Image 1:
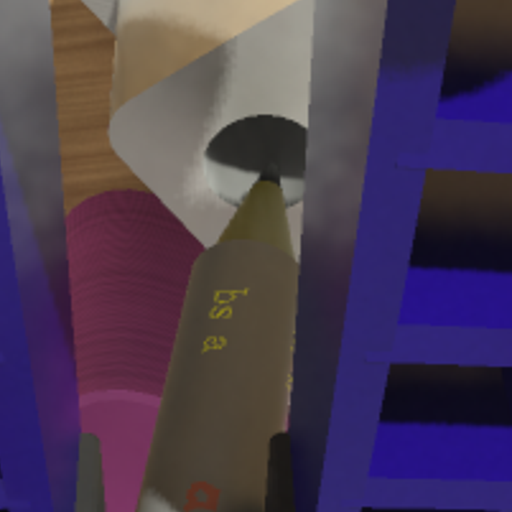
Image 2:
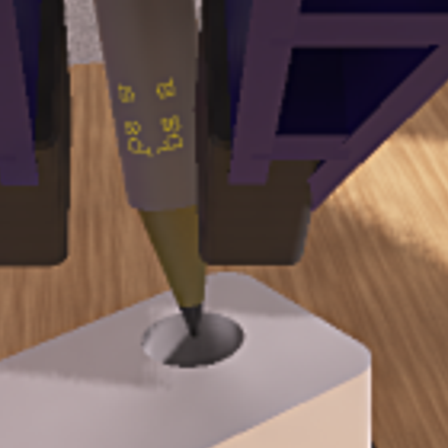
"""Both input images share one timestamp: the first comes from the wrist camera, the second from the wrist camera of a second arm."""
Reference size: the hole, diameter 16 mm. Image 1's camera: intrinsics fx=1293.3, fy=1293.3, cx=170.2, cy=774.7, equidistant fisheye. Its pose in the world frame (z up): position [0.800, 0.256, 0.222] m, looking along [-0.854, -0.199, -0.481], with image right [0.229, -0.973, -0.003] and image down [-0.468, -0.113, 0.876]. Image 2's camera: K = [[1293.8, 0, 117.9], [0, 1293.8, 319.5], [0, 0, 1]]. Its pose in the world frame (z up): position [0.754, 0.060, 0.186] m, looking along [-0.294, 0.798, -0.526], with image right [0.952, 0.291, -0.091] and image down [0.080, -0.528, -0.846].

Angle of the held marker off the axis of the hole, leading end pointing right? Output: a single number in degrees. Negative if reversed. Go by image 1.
10.0
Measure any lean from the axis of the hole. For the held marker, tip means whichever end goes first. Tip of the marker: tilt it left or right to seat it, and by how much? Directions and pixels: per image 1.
Left by 10.0°
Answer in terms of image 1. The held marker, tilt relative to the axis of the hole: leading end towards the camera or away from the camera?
towards
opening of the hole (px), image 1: [263, 164]
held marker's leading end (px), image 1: [271, 166]
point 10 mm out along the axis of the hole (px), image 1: [267, 208]
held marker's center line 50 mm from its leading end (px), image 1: [215, 456]
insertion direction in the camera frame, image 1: [0.00, -0.88, 0.48]
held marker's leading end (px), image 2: [195, 335]
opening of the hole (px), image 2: [192, 338]
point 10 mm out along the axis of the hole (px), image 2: [188, 283]
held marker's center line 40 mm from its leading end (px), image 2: [156, 80]
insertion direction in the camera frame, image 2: [0.09, 0.85, 0.53]
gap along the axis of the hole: 1 mm
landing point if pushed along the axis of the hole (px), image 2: [196, 341]
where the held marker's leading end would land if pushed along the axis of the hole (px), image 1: [271, 161]
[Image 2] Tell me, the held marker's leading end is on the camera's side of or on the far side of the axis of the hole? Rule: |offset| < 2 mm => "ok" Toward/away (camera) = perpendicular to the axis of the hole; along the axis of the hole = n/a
ok
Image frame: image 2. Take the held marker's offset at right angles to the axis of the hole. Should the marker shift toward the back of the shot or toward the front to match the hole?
Toward the back
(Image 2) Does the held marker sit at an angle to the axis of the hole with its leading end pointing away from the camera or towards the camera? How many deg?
towards, 9.8 deg
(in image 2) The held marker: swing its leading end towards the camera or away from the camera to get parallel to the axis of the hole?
away
